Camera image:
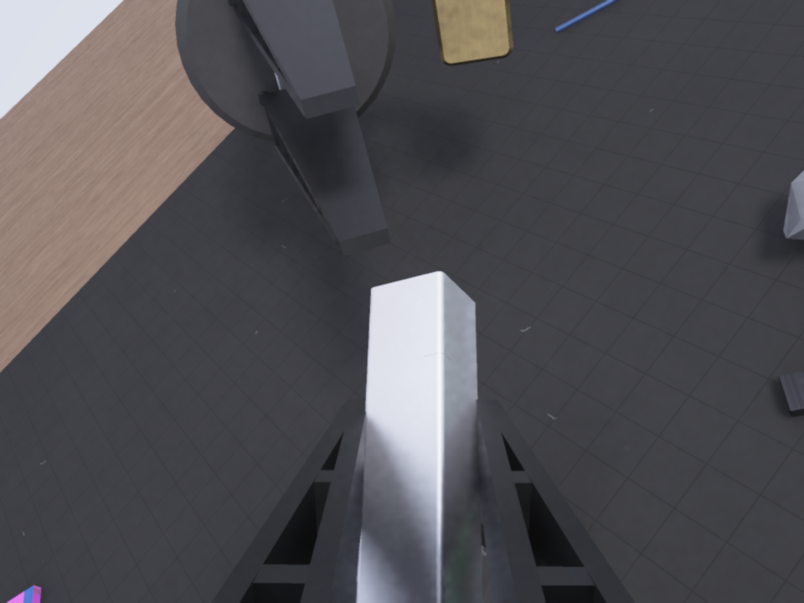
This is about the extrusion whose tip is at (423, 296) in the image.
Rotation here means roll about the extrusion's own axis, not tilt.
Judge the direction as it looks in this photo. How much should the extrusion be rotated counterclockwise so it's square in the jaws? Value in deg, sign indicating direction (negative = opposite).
-28
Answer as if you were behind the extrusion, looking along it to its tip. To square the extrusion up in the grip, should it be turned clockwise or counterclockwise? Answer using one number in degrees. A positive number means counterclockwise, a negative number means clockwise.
-28
